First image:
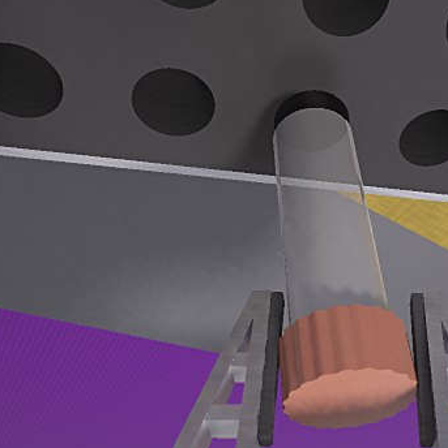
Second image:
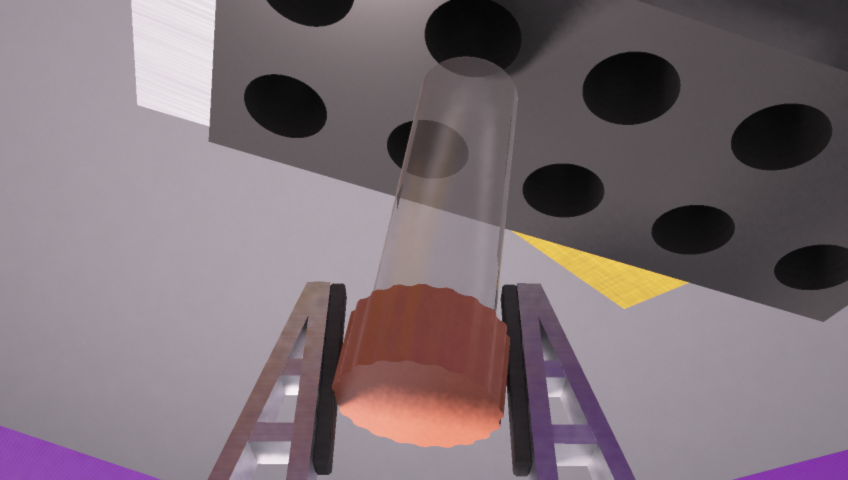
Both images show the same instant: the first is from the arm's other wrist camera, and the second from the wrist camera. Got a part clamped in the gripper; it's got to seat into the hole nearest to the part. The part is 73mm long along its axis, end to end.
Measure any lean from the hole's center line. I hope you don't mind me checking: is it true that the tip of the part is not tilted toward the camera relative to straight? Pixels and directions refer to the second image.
Yes
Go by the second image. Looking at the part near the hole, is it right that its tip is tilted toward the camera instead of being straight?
No
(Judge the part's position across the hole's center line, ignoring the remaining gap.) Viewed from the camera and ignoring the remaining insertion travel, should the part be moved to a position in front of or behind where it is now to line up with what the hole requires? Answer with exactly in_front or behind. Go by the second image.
in_front
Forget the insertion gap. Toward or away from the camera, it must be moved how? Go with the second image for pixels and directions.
Toward the camera
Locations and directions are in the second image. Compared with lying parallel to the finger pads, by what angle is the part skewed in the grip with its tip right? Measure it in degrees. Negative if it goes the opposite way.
8.0
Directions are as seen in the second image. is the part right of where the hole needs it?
yes
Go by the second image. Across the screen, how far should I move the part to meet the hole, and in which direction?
1.3 mm to the left
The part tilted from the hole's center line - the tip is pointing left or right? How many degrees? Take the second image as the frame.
0.0 degrees
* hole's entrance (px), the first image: (312, 122)
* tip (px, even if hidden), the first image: (312, 137)
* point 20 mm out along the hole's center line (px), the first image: (319, 170)
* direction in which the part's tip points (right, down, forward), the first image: [-0.13, -0.79, 0.60]
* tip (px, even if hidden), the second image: (469, 94)
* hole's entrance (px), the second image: (472, 38)
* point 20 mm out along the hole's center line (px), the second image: (461, 102)
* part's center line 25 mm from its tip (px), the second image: (455, 178)
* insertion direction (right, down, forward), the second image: [0.15, -0.78, 0.60]
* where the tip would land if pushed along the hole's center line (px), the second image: (475, 56)
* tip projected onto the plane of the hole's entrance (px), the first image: (308, 108)
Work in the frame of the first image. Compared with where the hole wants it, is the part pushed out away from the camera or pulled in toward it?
Pulled in
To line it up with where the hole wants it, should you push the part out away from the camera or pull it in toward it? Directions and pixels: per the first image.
Push out
